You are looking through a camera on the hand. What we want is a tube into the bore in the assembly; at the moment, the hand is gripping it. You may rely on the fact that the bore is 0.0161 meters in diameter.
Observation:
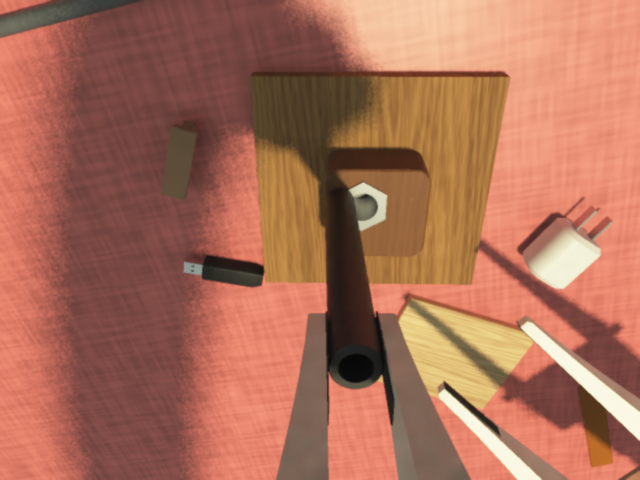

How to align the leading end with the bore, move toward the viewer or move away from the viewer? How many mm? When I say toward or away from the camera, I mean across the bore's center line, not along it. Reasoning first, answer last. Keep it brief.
Leading end at [339, 202], bore at [362, 207]
Gap along the axis ≈ 1.1 mm
Pushed straight in, it lands at [339, 201]
Its miss has a component of 7.4 px toward the viewer
Scale that way ≈ 1.72 px/mm
Offset = 7.4 / 1.72 = 4.3 mm
=> Away, 4.3 mm
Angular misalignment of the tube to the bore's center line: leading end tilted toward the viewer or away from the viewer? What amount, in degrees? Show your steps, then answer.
If it were straight, the tube would be seen about 27° from end-on
It's seen about 20° from end-on
Its tail end leans 27 - 20 = 7° toward the viewer, so its leading end points away from the viewer
=> Away, 7°
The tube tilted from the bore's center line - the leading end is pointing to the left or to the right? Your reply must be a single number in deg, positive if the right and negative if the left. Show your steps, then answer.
Leading end at [339, 202]
50 mm back along its center line: [343, 243]
If it were straight, that would be at [340, 256]
The difference has a component of 4.2 px to the right
At about 2.35 px/mm, that's 4.2 / 2.35 = 1.8 mm
Its tail end leans asin(1.8 / 50) = 2° that way, so its leading end points to the left
=> -2
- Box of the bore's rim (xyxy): [346, 193, 377, 220]
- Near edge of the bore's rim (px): [361, 193]
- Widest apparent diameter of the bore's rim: 31 px
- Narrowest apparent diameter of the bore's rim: 27 px
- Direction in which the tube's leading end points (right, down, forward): [0.00, -0.41, 0.91]
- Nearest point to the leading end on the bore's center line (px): [362, 208]
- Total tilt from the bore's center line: 7°
